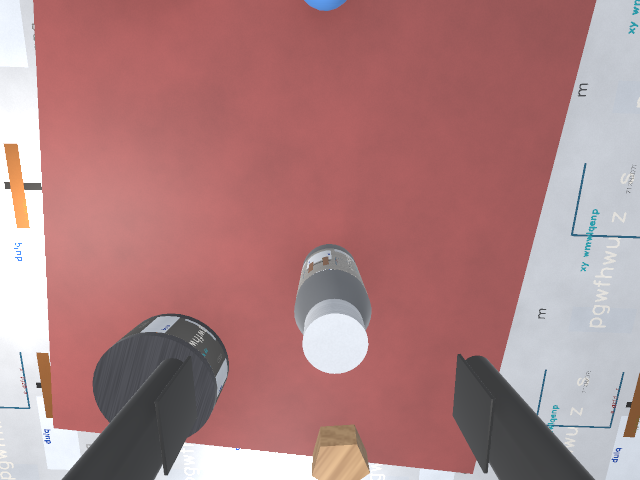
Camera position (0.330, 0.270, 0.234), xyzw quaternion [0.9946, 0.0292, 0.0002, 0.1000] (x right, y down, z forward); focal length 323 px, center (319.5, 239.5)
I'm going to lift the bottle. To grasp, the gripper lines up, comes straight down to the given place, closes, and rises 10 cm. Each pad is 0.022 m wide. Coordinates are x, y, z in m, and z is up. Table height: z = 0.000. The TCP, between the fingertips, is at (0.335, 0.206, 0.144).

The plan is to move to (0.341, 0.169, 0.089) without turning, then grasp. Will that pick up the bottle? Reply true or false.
false
